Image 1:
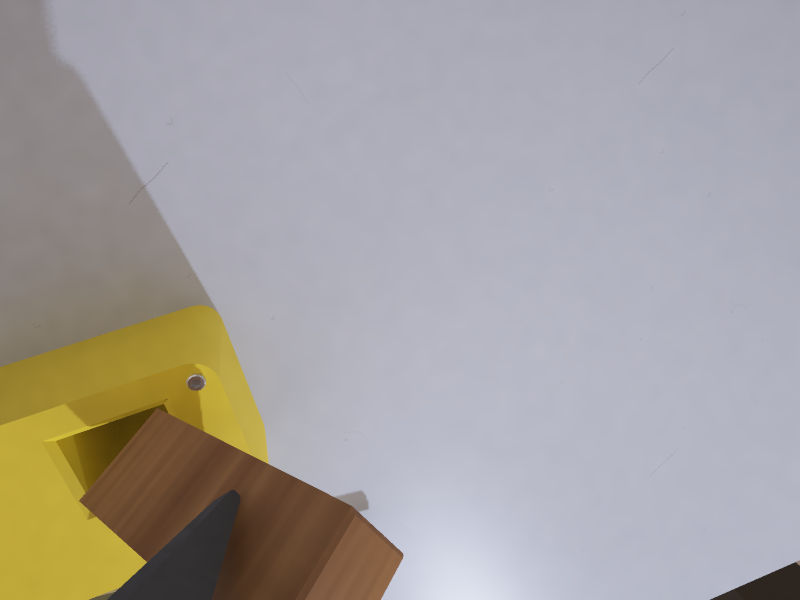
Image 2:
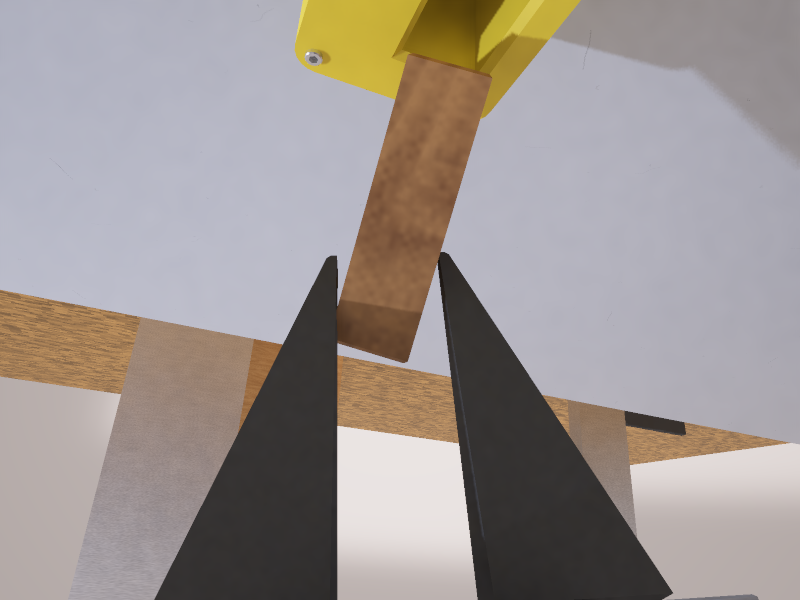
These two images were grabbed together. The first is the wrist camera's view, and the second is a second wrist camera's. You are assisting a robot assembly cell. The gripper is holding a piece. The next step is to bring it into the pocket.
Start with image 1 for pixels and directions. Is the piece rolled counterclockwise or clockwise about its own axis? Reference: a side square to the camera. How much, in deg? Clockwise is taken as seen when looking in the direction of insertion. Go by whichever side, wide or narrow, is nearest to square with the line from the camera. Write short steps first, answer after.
Across its leading end, its midline runs from (112, 515) to (180, 431)
Square to the camera, that would run from (113, 515) to (179, 431)
So it's rolled about 1° clockwise
Answer: 1 degree clockwise
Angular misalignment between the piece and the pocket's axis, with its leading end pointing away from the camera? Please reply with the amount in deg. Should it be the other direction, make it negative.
19
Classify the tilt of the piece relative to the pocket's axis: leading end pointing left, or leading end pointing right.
Left
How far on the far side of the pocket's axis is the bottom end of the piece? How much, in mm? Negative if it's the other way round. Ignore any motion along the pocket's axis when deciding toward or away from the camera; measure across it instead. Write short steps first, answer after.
Image 1: leading end at (147, 472), pocket at (127, 460)
Image 2: leading end at (450, 77), pocket at (463, 30)
Let g be the gap along the axis, d the offset away from image 1's camera, and s the offset to the right in image 1
s ≈ 5.5 mm
In image 1 it looks 2.1 mm out along the axis: 0.56 g + 0.83 d - 0.02 s = 2.1
In image 2 it looks 10.5 mm out along the axis: 0.65 g - 0.66 d + 0.37 s = 10.5
Solving: g = 9.3 mm, d = -3.6 mm
Answer: -3.6
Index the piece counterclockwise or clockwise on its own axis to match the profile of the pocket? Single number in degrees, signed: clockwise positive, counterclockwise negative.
21
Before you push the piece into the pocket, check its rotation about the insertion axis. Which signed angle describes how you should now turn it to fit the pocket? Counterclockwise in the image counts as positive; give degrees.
-21°
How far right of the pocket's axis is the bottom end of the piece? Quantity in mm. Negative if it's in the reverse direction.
5.5
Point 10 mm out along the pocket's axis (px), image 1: (120, 483)
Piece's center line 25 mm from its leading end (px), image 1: (200, 507)
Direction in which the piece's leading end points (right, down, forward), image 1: [-0.75, -0.11, 0.65]
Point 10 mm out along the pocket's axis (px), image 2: (462, 60)
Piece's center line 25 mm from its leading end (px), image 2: (422, 175)
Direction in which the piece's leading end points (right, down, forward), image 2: [0.28, -0.95, -0.13]
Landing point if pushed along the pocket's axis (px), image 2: (451, 50)
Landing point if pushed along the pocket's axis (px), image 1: (152, 451)
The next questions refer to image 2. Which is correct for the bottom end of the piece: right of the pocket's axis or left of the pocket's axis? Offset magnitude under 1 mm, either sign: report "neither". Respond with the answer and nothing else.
Left
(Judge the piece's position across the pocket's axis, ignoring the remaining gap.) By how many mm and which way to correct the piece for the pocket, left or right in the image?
2.9 mm right
